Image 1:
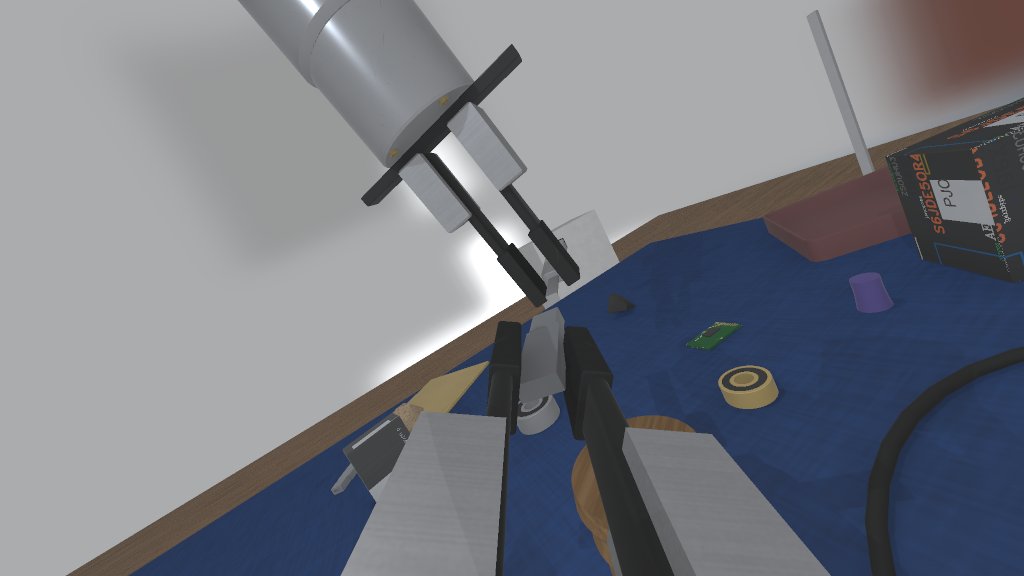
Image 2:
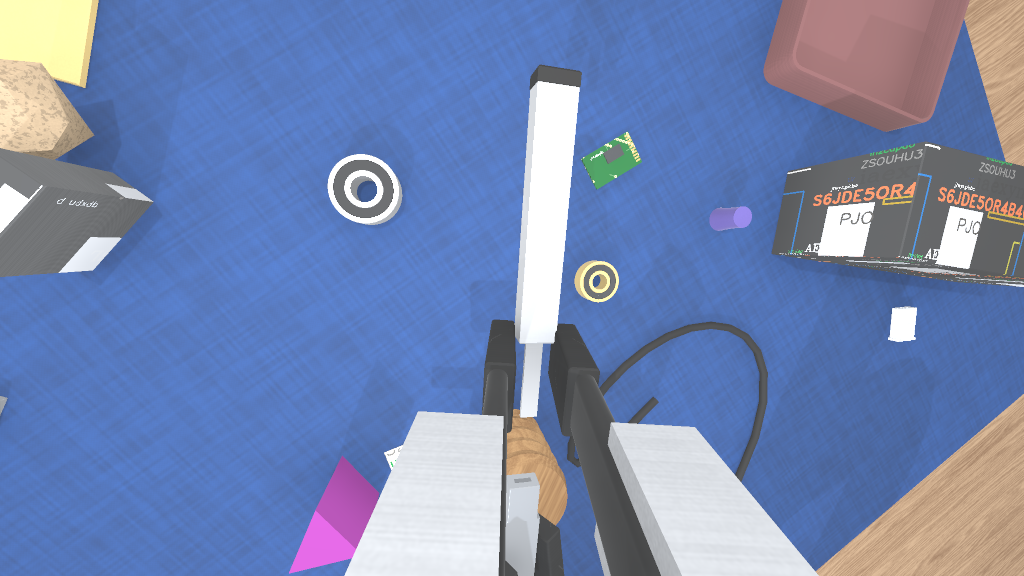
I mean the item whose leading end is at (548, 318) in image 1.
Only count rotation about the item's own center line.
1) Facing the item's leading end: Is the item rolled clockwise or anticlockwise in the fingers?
clockwise

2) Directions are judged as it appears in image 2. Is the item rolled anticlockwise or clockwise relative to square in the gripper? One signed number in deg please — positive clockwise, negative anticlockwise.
+31

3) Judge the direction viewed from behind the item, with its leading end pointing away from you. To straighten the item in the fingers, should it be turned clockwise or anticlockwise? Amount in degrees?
clockwise, 31°
